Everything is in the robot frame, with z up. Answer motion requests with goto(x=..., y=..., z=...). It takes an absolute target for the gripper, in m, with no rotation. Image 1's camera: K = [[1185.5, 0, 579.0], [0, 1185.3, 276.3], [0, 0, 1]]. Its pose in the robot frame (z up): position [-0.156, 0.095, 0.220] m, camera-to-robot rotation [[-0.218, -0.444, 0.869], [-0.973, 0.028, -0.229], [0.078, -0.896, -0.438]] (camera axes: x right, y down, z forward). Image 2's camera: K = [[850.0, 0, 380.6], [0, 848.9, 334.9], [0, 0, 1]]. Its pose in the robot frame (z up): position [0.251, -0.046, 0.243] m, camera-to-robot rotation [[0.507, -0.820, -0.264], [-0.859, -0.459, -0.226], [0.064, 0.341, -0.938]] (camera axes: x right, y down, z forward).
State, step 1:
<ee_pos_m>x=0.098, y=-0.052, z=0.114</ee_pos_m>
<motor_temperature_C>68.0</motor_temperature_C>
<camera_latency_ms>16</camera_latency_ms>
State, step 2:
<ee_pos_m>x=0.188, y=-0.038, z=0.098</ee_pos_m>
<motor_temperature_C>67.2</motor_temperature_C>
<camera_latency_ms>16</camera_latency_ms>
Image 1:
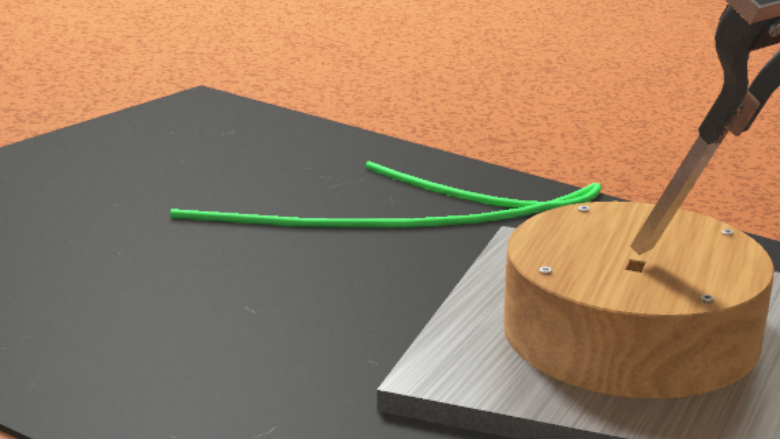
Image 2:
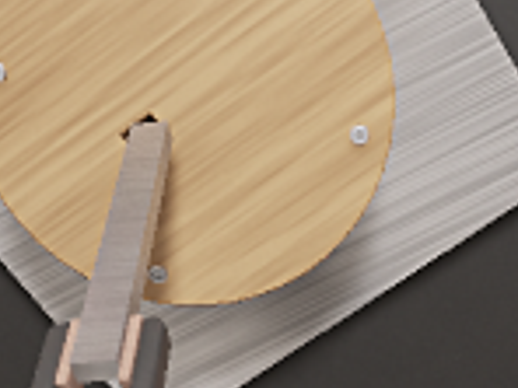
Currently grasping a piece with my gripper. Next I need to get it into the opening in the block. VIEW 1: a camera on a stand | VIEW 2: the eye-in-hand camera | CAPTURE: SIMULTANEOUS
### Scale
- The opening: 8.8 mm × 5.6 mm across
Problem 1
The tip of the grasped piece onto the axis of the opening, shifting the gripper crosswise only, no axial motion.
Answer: goto(x=0.185, y=-0.036, z=0.098)

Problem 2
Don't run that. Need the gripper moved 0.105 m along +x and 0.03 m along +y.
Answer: goto(x=0.293, y=-0.008, z=0.098)
